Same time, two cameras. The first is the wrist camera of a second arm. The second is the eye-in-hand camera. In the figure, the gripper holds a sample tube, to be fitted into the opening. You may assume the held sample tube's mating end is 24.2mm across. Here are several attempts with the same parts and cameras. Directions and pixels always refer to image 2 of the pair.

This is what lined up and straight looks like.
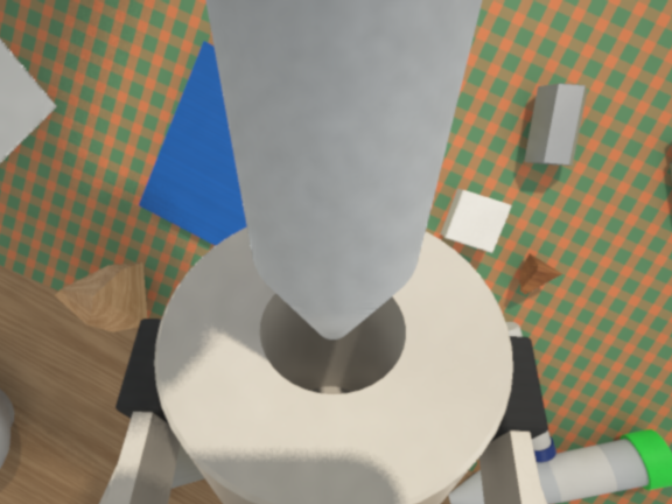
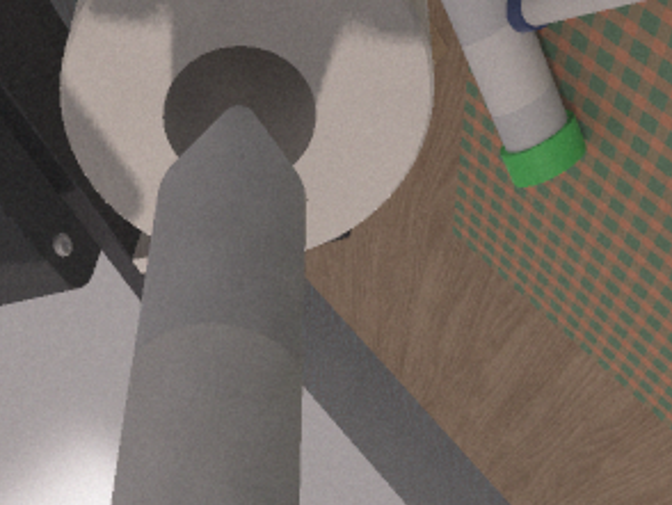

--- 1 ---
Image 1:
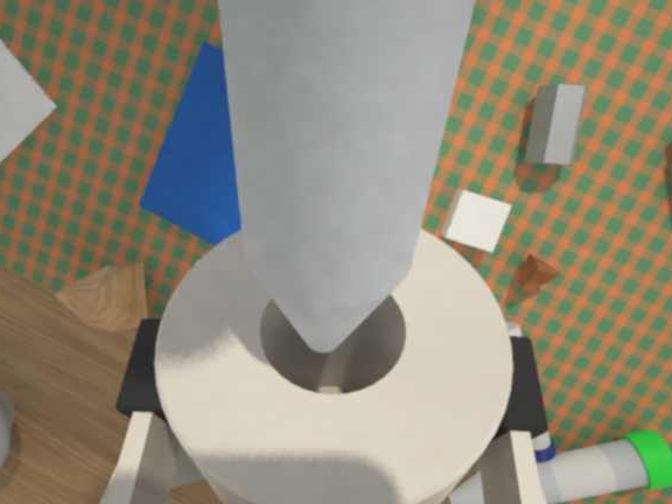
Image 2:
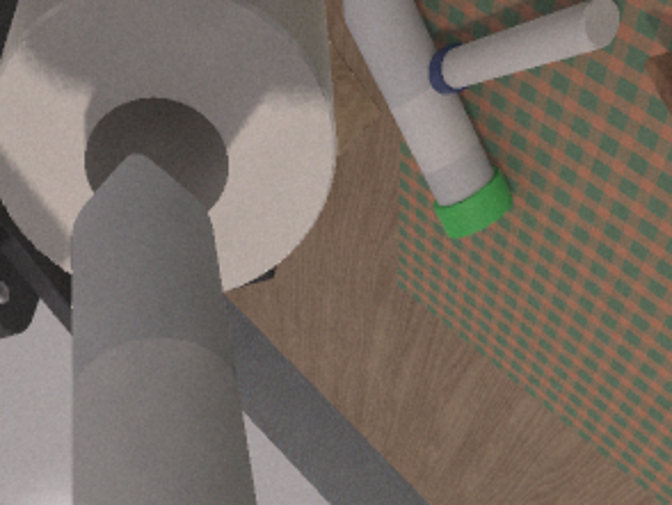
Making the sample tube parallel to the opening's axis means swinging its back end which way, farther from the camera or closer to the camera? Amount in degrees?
Farther, 2.3 degrees
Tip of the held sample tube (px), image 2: (136, 168)
